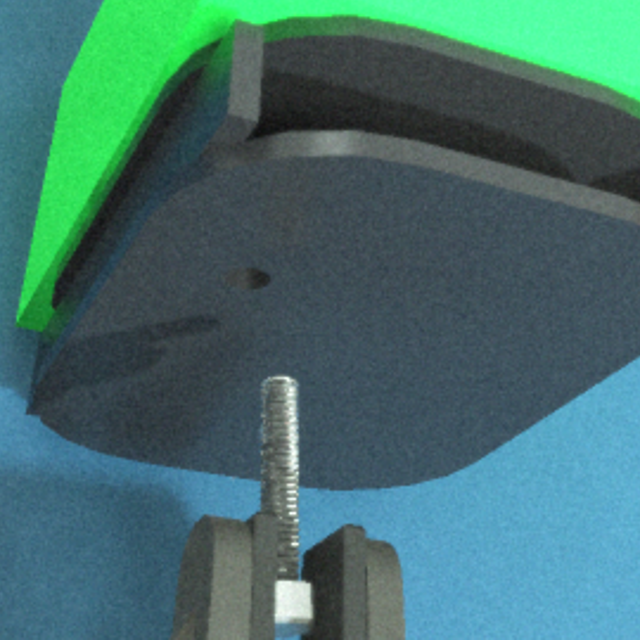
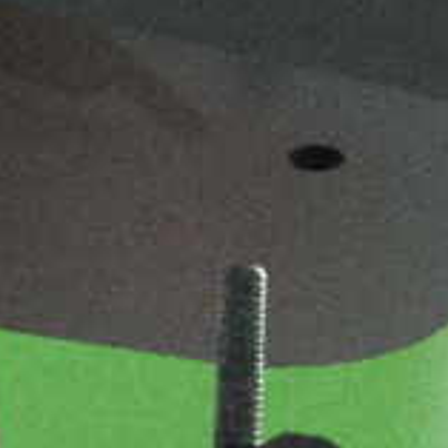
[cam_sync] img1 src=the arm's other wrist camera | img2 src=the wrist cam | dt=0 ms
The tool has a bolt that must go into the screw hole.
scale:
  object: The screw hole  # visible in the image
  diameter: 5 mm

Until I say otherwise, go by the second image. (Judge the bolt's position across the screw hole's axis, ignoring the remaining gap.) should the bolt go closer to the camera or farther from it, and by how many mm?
closer to the camera, 4 mm

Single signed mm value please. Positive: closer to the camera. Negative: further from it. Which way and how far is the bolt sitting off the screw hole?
-4

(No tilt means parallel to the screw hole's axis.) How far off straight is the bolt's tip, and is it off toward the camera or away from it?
2.6°, toward the camera

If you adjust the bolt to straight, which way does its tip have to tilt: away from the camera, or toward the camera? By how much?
Away from the camera, 2.6 degrees

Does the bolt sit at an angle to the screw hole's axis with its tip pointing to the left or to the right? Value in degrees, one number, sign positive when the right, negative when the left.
-0.4
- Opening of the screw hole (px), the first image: (247, 278)
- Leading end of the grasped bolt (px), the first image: (278, 383)
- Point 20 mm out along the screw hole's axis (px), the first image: (234, 470)
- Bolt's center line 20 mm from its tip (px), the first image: (279, 588)
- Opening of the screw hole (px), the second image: (316, 158)
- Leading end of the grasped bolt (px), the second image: (243, 272)
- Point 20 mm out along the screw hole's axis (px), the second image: (313, 390)
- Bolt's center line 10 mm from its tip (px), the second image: (238, 392)
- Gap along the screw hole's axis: 9 mm
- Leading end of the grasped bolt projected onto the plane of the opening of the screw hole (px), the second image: (247, 178)
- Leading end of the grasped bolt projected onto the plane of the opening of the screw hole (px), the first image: (282, 306)
